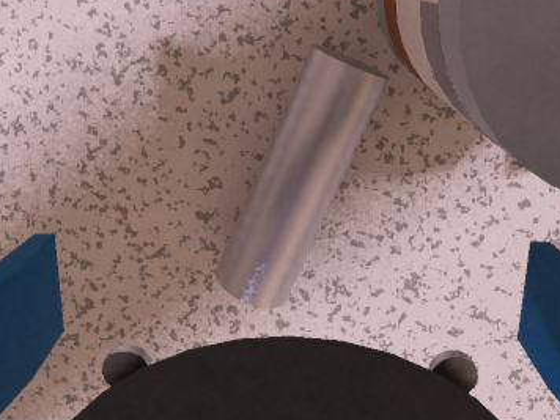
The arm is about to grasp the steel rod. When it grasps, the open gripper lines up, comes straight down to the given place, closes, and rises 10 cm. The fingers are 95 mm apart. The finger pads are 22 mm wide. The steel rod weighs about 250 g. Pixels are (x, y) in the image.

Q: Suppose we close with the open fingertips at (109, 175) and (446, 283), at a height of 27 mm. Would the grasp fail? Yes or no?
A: Yes
